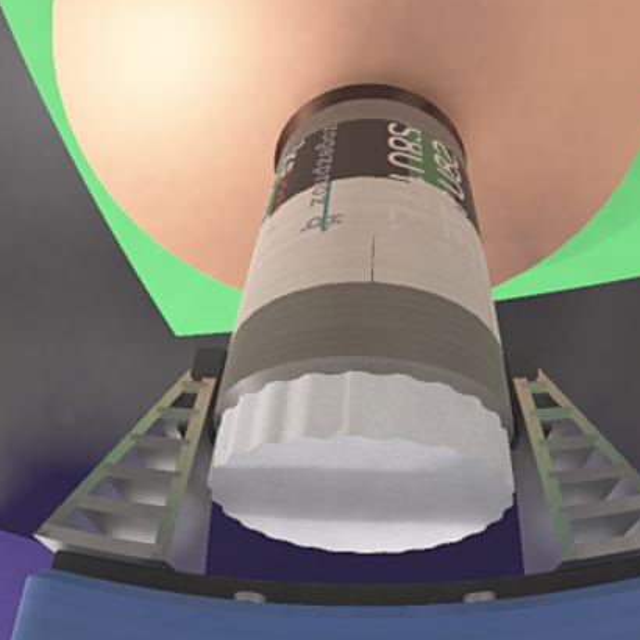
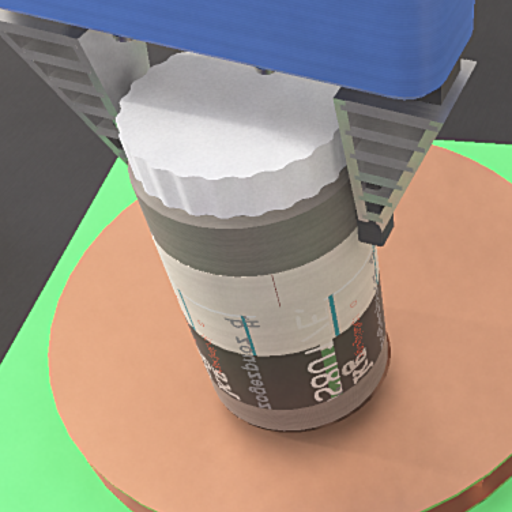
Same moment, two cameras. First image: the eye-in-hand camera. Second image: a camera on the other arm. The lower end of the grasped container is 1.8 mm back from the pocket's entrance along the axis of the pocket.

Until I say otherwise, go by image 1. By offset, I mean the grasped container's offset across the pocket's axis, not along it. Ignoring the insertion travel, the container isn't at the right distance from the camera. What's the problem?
It's too far from the camera.
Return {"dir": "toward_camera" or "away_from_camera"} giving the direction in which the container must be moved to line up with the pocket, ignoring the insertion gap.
{"dir": "toward_camera"}
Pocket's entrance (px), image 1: (369, 171)
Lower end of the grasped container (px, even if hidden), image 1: (372, 180)
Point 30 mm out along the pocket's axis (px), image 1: (367, 231)
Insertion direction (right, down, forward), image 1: [0.03, -0.60, 0.80]
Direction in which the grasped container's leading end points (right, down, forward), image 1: [0.03, -0.60, 0.80]
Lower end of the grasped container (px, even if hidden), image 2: (300, 358)
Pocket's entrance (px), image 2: (302, 356)
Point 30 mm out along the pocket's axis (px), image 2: (288, 300)
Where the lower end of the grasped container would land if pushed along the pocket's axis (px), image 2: (301, 361)
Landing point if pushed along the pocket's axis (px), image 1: (372, 177)
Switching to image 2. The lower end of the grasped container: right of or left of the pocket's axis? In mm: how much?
Left, 0.6 mm
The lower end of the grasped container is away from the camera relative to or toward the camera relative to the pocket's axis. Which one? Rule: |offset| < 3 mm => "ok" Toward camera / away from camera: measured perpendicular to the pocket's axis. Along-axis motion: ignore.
ok
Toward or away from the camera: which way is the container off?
Toward the camera
